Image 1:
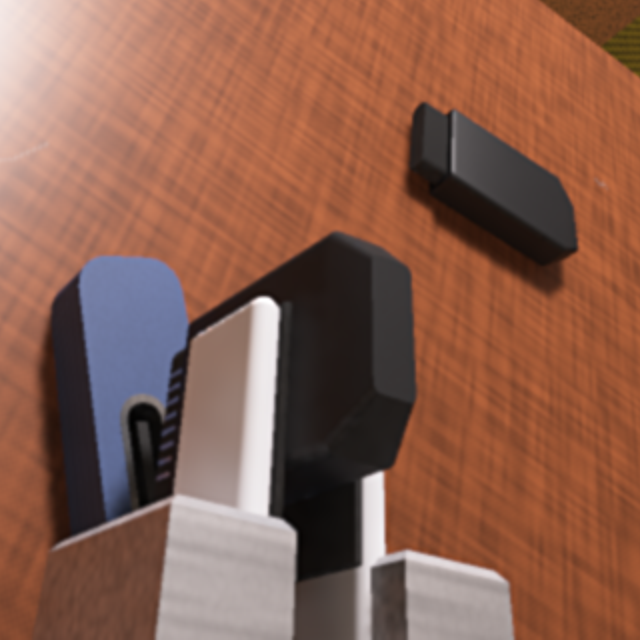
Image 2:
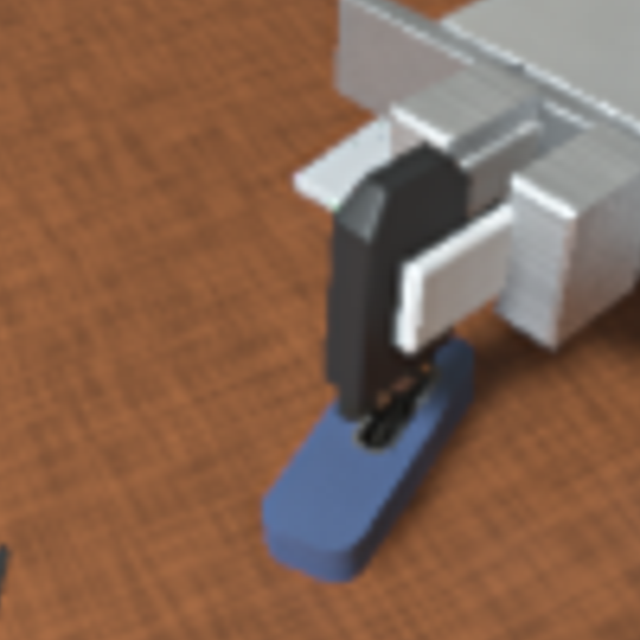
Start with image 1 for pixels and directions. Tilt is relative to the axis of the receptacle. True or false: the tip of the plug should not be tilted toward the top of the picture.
True
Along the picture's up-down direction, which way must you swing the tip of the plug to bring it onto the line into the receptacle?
Downward
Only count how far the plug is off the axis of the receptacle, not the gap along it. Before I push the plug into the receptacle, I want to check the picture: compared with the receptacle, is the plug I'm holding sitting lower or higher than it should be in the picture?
higher
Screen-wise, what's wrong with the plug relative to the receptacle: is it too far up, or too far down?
It's too far up on the screen.
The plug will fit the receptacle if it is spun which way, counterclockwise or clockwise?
counterclockwise
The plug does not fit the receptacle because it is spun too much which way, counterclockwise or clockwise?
clockwise
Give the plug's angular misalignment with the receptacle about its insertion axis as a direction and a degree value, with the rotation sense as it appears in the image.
clockwise 16.1 deg
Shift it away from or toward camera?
Toward
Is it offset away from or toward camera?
Away
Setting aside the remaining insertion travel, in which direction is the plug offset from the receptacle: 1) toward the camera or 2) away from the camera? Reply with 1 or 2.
2
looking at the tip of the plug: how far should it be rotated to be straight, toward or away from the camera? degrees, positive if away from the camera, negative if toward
-5.8°
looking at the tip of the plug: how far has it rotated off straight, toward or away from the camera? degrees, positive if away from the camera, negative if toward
+5.8°
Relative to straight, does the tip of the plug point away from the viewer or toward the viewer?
away
